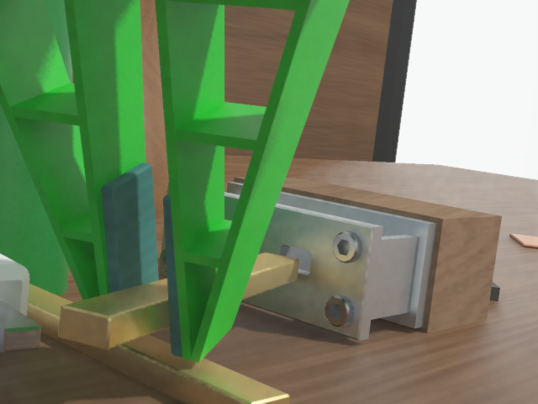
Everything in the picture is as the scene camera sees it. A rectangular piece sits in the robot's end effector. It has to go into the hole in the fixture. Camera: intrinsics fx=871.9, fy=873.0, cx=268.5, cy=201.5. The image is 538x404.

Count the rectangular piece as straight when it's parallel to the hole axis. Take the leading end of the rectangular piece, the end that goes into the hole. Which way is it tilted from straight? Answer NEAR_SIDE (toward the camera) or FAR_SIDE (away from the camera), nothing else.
FAR_SIDE
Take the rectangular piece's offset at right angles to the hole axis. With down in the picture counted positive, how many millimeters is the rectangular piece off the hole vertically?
1.2 mm
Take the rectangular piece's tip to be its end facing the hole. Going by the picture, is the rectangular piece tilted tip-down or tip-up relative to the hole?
tip-up
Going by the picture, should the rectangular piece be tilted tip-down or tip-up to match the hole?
tip-down
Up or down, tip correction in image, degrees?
Down 4.4°
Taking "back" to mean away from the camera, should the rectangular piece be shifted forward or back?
forward
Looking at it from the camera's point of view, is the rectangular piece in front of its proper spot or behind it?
behind
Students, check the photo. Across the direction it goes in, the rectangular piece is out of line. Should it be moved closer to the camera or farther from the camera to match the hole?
Closer
